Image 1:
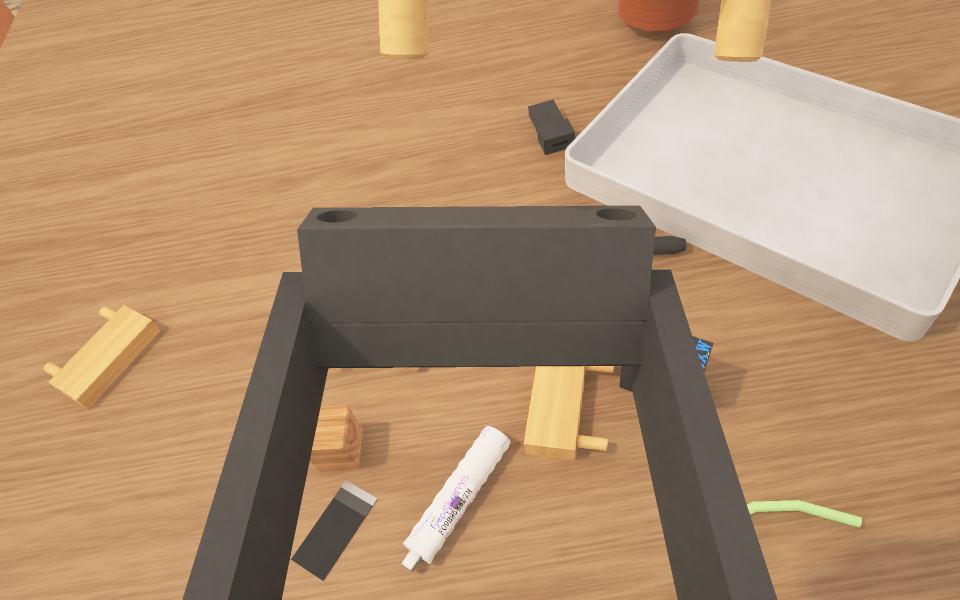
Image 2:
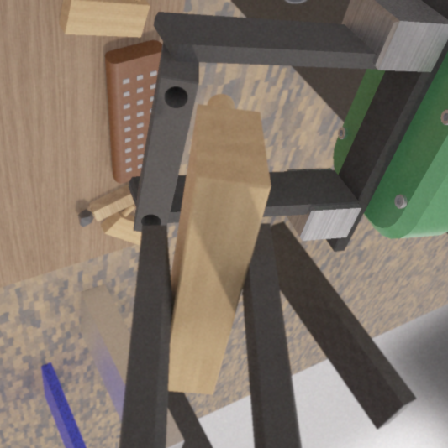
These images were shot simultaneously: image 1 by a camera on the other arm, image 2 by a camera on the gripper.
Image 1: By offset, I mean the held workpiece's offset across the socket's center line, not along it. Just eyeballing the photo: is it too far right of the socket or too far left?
It's too far right.
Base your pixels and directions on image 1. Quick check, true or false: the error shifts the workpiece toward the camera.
True
